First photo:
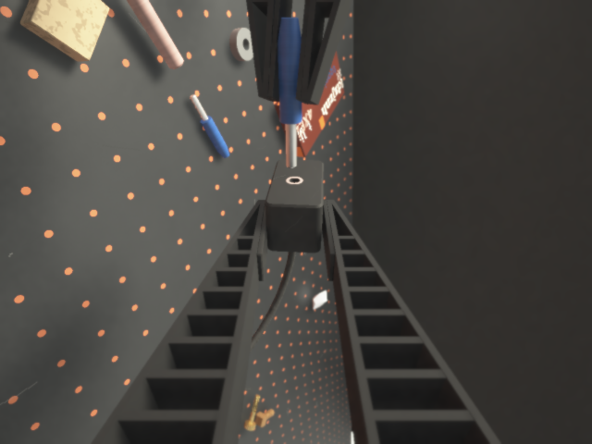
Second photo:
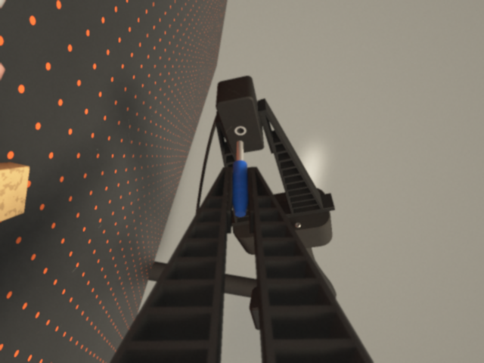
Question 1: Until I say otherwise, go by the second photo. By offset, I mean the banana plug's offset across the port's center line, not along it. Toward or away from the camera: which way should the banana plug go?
Toward the camera

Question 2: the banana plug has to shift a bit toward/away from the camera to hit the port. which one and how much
toward, 2.8 mm

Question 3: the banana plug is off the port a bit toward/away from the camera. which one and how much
away, 2.8 mm
